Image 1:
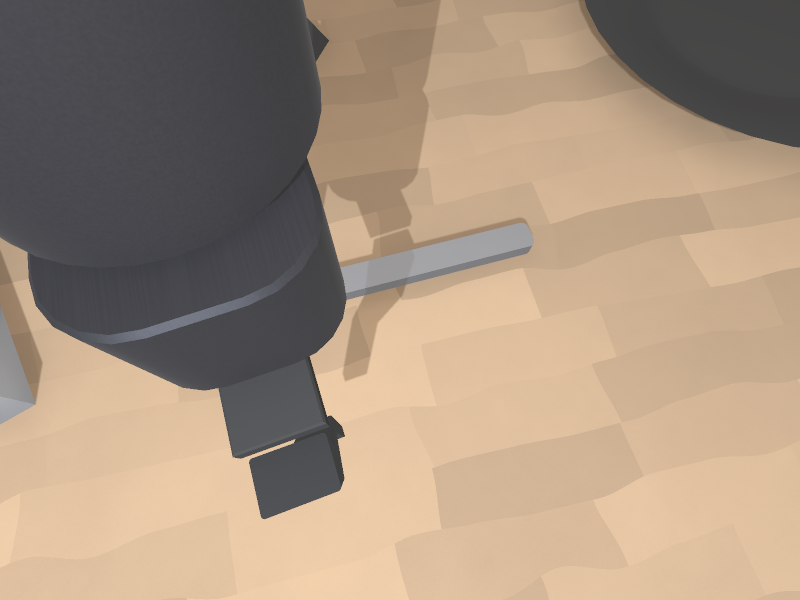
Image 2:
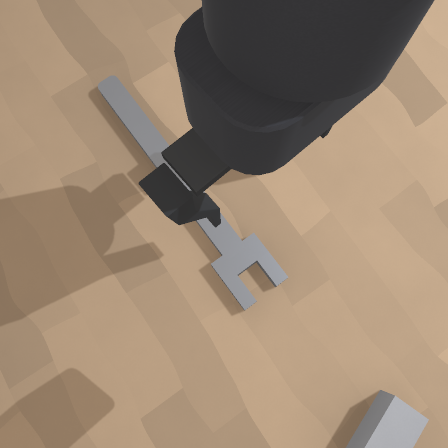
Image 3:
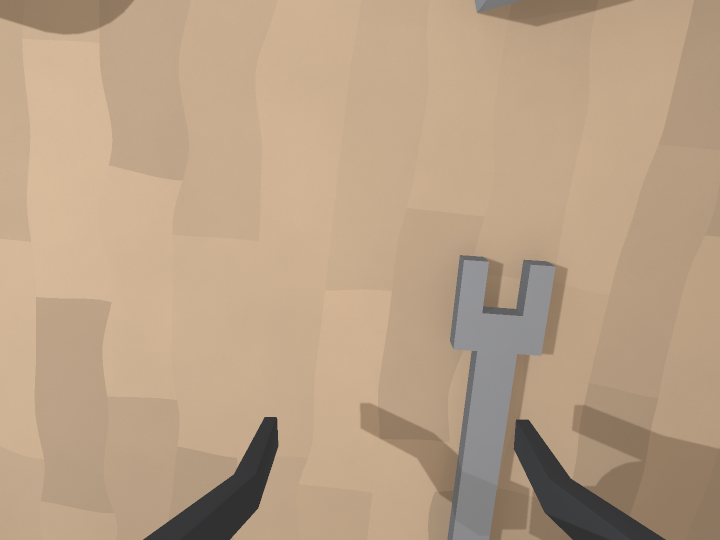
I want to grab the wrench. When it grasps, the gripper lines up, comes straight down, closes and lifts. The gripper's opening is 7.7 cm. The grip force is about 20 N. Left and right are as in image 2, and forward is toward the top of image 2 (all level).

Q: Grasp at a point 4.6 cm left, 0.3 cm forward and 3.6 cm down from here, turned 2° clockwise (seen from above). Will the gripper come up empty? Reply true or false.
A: false
